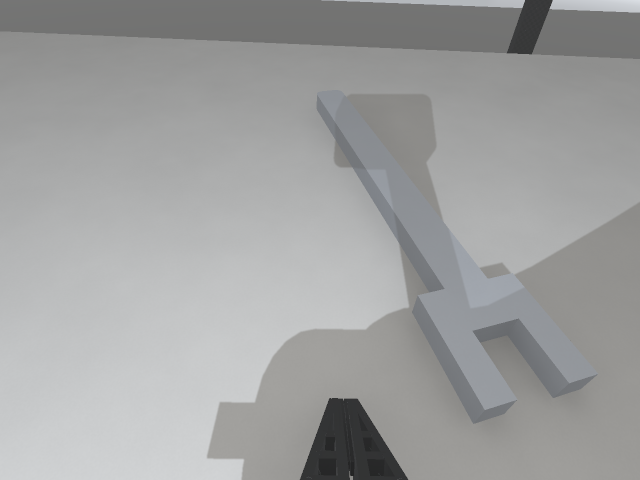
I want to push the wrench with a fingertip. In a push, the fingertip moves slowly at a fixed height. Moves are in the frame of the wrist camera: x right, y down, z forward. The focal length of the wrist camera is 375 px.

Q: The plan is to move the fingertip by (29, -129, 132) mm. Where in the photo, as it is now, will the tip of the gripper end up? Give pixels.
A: (372, 135)

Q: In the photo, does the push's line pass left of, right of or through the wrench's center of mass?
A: Left of it

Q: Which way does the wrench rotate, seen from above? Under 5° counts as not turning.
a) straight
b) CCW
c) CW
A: c
